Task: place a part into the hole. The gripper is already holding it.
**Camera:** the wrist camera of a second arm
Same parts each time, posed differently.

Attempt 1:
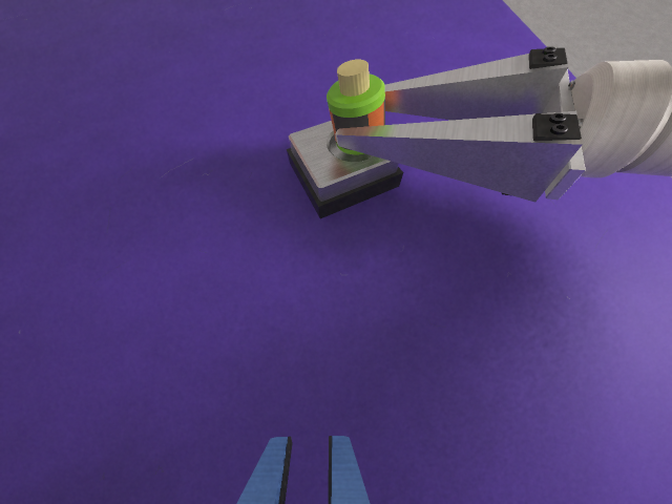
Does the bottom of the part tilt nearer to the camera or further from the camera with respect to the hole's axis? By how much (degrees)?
nearer, 2 degrees
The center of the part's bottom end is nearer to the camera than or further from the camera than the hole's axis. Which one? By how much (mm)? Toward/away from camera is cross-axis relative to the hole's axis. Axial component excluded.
nearer, 3 mm
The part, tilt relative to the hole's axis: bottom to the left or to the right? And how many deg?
right, 10 degrees
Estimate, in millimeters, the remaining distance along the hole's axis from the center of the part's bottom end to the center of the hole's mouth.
5 mm

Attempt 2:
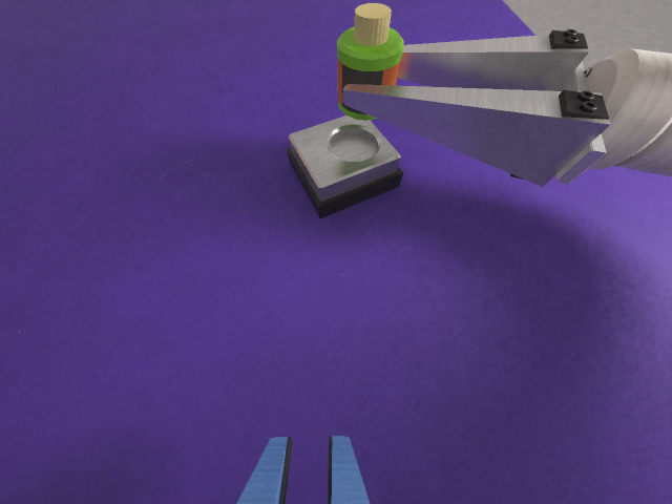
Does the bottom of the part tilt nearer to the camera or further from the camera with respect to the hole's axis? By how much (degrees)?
0 degrees
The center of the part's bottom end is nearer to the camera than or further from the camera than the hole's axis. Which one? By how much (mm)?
further, 5 mm
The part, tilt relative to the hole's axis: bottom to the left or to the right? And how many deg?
0 degrees
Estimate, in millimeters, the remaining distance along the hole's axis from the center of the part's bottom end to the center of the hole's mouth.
29 mm

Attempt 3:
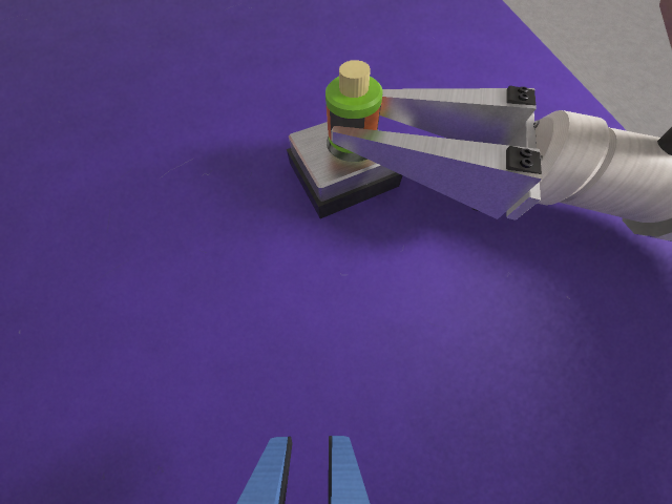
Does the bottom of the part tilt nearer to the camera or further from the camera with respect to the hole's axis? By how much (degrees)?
further, 2 degrees
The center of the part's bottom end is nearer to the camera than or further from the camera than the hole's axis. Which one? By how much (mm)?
further, 2 mm
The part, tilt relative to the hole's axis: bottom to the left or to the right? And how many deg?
right, 1 degree
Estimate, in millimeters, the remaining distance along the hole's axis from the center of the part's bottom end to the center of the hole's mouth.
3 mm

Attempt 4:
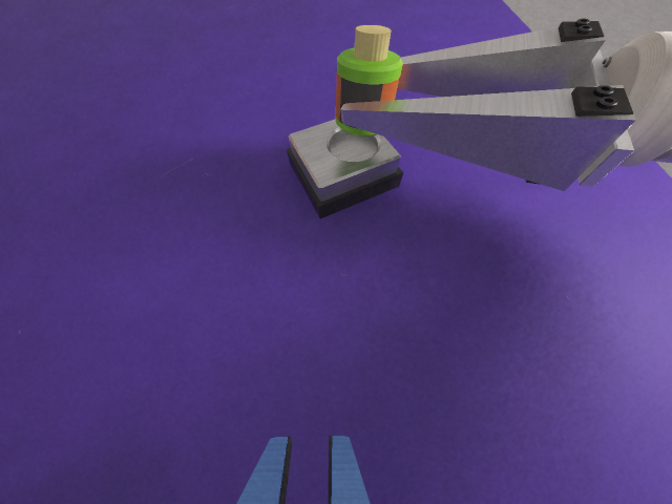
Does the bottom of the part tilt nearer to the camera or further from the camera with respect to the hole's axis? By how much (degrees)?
nearer, 10 degrees
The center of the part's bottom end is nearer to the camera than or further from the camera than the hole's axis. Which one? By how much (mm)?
nearer, 9 mm
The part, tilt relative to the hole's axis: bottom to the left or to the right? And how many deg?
left, 2 degrees
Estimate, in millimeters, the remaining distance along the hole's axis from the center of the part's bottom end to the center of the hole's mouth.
23 mm

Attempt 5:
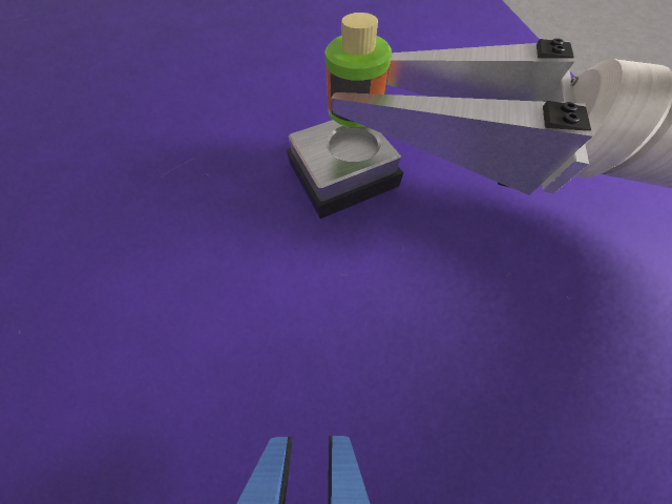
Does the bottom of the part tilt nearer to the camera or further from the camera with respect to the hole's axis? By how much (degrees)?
0 degrees
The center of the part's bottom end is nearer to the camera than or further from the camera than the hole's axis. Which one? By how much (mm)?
0 mm
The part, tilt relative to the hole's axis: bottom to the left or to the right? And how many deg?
0 degrees
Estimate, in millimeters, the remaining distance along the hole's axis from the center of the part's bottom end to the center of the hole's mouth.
26 mm

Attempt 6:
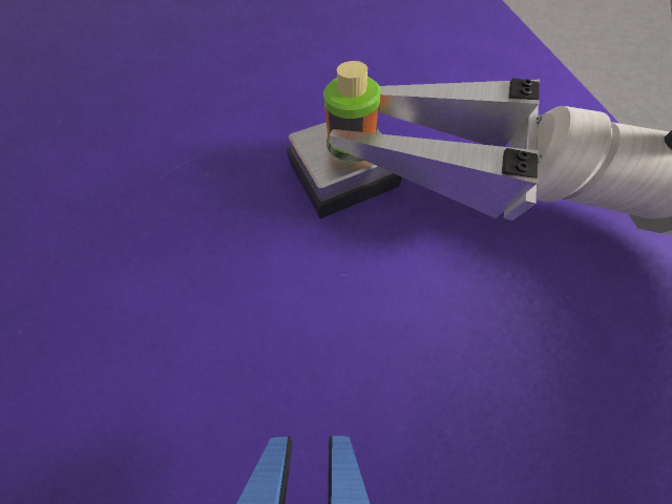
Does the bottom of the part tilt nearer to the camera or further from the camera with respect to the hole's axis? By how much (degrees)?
further, 1 degree
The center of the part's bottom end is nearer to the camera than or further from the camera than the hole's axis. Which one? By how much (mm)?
further, 2 mm
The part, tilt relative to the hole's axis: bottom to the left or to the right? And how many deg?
right, 2 degrees
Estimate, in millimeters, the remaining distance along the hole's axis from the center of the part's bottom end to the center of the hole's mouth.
2 mm

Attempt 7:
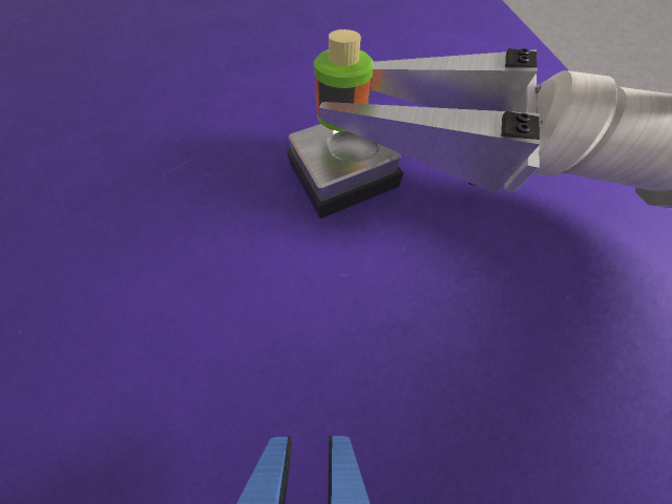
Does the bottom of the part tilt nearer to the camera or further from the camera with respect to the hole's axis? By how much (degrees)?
nearer, 3 degrees
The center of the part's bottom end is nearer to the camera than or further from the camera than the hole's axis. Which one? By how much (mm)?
further, 10 mm
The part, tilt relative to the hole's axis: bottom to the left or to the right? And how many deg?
left, 1 degree
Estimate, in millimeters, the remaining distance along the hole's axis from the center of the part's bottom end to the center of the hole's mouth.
15 mm
